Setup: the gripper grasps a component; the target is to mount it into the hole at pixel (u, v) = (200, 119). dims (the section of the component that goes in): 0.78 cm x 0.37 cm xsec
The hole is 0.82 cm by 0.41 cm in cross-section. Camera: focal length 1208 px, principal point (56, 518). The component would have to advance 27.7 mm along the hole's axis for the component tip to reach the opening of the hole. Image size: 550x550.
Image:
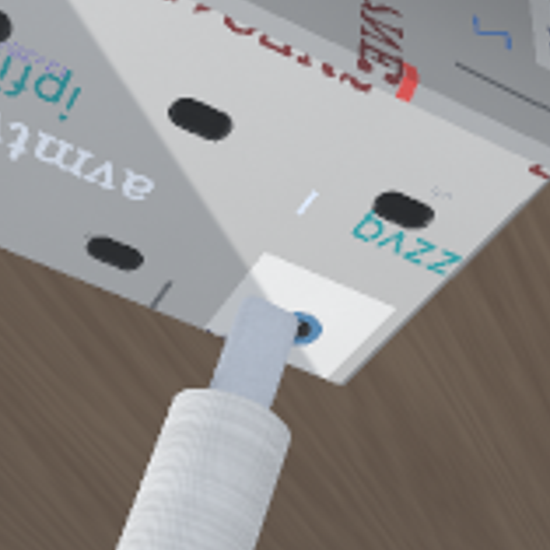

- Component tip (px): (270, 311)
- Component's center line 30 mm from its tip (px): (194, 523)
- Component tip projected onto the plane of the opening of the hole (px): (280, 163)
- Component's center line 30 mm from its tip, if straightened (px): (256, 509)

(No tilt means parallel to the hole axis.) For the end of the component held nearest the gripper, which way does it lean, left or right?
left

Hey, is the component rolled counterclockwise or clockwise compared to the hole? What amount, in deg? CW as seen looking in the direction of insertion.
Counterclockwise, 3.5°

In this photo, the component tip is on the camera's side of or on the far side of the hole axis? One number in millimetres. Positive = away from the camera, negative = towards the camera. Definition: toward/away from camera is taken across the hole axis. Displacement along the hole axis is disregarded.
6.4

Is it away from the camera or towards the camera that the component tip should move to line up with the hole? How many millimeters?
Towards, 6.4 mm

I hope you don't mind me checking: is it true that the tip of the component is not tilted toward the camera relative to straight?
No

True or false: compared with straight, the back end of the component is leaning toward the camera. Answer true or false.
false

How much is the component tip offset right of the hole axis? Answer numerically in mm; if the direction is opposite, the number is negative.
11.3

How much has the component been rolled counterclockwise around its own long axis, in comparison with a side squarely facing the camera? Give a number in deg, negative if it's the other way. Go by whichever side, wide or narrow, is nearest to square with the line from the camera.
-14.3
